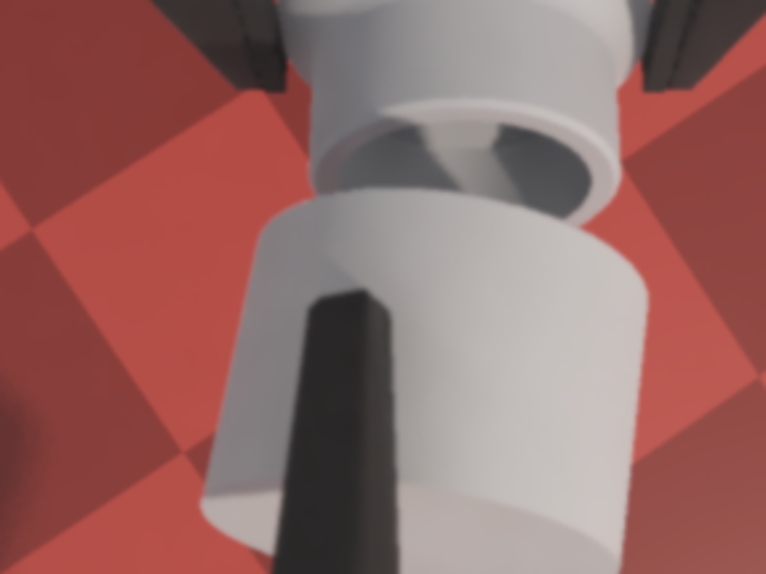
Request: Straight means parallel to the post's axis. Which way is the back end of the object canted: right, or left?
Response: It's canted left.
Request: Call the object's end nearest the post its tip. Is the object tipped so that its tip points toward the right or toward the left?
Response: Its tip points toward the right.
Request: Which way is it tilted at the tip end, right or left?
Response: right
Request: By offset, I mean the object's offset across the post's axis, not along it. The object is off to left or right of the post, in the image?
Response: Left
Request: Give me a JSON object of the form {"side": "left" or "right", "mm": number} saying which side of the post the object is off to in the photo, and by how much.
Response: {"side": "left", "mm": 1}
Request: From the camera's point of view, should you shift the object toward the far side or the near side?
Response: The far side
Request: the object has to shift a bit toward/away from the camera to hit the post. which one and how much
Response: away, 4 mm
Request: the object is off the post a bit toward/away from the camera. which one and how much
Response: toward, 4 mm
